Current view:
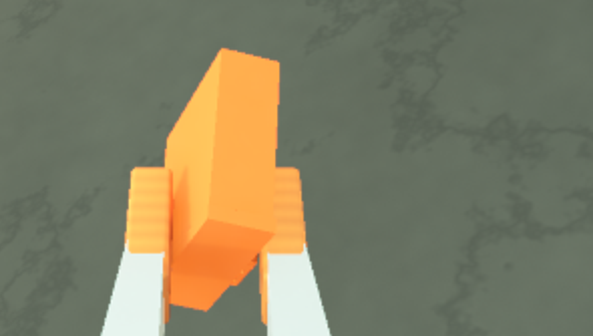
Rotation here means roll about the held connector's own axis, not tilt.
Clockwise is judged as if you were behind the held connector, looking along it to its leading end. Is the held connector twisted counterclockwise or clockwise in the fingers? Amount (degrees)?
clockwise, 18 degrees
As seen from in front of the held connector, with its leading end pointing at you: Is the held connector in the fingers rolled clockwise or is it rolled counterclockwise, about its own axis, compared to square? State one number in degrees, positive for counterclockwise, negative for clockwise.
18
